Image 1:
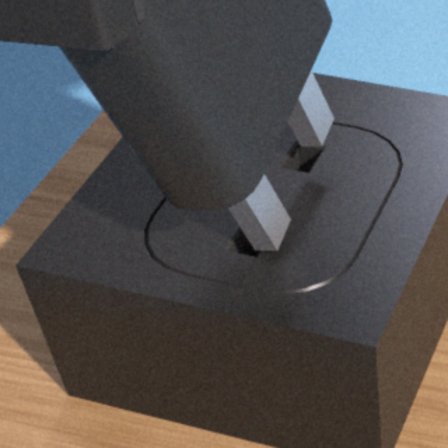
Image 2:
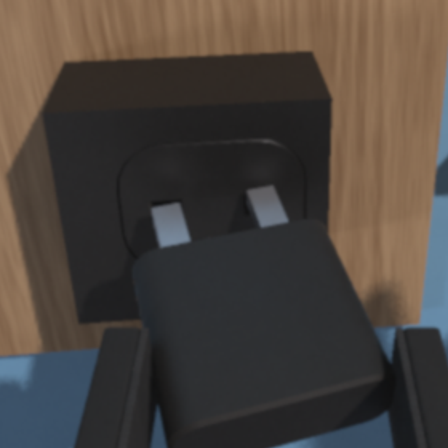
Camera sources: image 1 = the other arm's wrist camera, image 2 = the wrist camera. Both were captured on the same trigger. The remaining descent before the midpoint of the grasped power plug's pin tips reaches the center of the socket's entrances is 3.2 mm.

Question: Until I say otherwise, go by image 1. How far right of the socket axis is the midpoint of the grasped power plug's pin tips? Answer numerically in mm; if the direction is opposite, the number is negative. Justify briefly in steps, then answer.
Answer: Tip at (297, 184), socket at (277, 195)
Gap along the axis ≈ 3.2 mm
Pushed straight in, it lands at (299, 199)
Its miss has a component of 20.7 px right
Scale that way ≈ 6.13 px/mm
Offset = 20.7 / 6.13 = 3.4 mm
Final answer: 3.4
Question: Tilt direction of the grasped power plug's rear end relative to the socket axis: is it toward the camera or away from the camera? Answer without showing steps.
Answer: toward
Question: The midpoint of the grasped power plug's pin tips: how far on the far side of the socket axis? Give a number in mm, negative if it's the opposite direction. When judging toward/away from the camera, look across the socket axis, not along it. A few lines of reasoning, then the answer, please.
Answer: Image 1: tip at (297, 184), socket at (277, 195)
Image 2: tip at (213, 201), socket at (213, 207)
Let g be the gap along the axis, d the offset away from image 1's camera, and s the offset to the right in image 1
s ≈ 3.4 mm
In image 1 it looks 1.5 mm out along the axis: 0.79 g + 0.62 d - 0.01 s = 1.5
In image 2 it looks -0.1 mm across the axis (right is positive): -0.89 d - 0.46 s = -0.1
Solving: g = 3.2 mm, d = -1.6 mm
Final answer: -1.6
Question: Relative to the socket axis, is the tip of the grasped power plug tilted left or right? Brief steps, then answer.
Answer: Tip at (297, 184)
30 mm back along its center line: (214, 33)
If it were straight, that would be at (276, 10)
The difference has a component of 64.8 px left
At about 7.26 px/mm, that's 64.8 / 7.26 = 8.9 mm
Its rear end leans asin(8.9 / 30) = 17° that way, so its tip points right
Final answer: right
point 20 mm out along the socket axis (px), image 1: (262, 88)
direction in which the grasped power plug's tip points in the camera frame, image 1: [0.29, 0.53, 0.80]
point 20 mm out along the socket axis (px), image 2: (216, 258)
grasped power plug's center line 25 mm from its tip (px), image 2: (241, 285)
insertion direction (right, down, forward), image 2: [-0.10, -0.46, 0.88]
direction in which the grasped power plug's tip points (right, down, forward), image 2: [-0.29, -0.63, 0.72]
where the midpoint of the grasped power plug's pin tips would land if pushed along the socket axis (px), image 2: (212, 194)
